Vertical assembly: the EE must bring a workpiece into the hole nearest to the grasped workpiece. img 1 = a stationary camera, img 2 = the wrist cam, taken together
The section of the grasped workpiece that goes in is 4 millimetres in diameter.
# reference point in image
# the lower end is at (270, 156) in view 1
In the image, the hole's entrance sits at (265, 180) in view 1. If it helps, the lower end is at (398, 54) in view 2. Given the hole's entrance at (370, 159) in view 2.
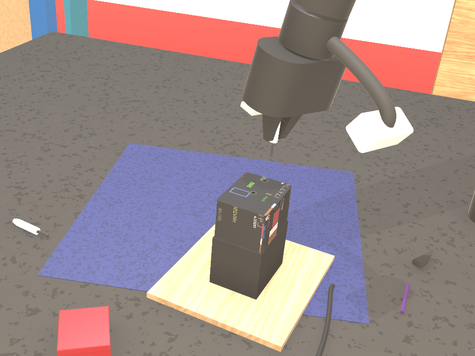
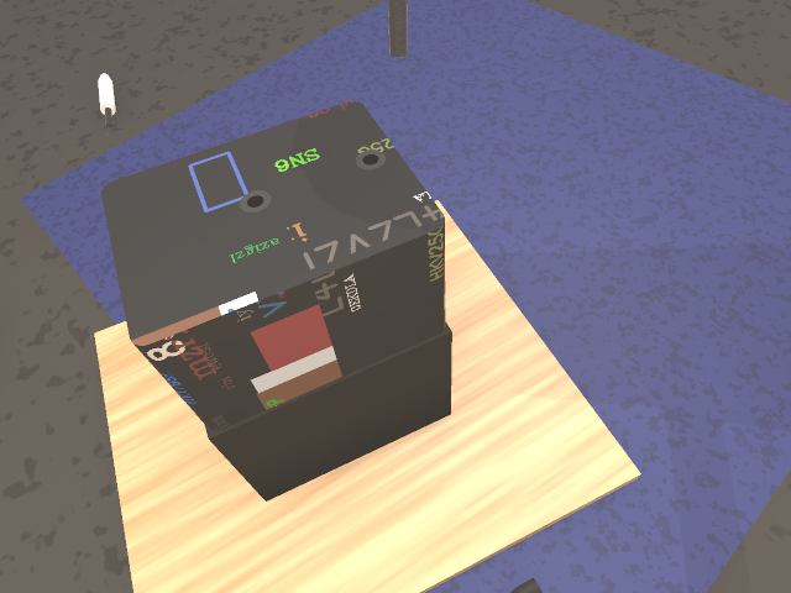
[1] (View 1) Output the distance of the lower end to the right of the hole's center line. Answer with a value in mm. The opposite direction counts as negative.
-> 3.3

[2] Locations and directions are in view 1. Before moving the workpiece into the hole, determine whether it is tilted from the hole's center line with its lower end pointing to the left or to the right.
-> left

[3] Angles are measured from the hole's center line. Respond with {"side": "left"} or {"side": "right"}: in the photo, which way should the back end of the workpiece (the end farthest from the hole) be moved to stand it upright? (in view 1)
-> {"side": "left"}

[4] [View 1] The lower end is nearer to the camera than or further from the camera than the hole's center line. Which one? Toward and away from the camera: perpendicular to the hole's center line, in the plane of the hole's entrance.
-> further
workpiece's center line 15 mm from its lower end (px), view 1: (272, 144)
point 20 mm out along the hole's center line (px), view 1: (266, 164)
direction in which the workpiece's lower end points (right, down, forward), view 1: [-0.12, 0.88, 0.45]
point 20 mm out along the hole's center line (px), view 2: (361, 92)
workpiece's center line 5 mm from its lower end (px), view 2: (398, 33)
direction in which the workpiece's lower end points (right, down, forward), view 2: [0.02, 0.58, 0.81]
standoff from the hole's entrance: 26.0 mm
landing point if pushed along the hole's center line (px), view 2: (405, 146)
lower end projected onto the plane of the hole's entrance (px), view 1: (268, 177)

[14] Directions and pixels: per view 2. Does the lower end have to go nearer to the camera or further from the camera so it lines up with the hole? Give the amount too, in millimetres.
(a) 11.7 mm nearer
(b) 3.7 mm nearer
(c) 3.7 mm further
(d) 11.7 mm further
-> b

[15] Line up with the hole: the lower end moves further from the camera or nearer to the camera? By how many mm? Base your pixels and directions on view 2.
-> nearer, 3.7 mm
